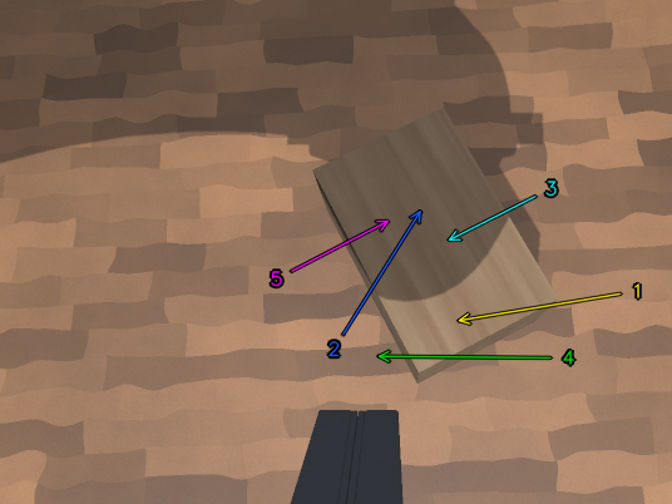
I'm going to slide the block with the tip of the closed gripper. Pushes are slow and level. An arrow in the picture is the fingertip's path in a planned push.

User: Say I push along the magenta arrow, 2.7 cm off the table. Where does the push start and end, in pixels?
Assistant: From (291, 271) to (387, 221)

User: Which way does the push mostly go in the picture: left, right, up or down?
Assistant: right

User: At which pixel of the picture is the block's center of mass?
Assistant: (429, 250)

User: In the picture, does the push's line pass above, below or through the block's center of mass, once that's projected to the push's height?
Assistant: Above it

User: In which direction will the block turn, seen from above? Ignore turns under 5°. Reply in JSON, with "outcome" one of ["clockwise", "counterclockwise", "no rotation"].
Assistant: {"outcome": "clockwise"}
